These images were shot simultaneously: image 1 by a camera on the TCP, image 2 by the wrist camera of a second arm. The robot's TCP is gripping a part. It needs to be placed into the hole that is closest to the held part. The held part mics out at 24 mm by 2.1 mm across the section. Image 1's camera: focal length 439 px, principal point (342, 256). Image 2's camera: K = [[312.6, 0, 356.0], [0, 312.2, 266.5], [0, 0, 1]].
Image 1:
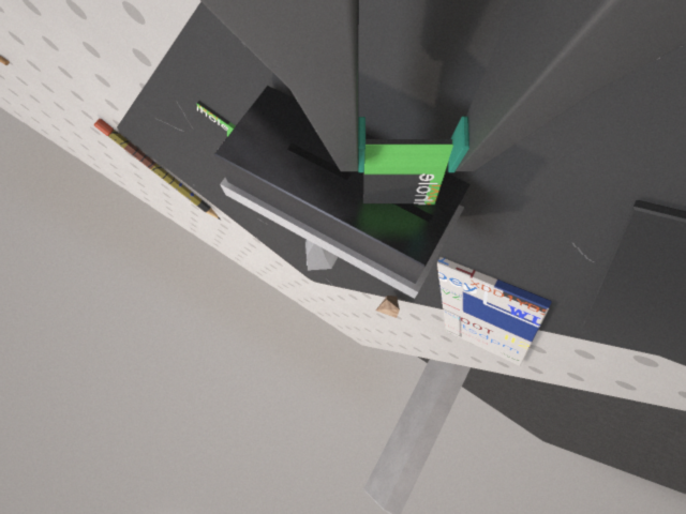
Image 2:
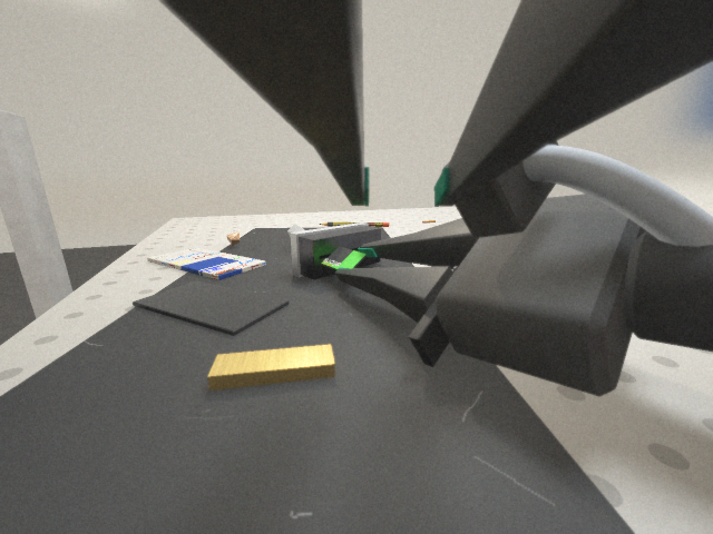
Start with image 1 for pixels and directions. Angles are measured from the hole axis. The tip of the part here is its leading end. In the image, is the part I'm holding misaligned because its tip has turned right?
Yes
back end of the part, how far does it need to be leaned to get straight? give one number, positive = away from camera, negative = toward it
-3.6°
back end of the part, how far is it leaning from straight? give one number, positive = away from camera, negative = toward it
+3.6°
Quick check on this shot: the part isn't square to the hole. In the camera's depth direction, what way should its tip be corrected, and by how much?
Away from the camera, 3.6°
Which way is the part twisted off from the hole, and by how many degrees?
Counterclockwise, 28.9°
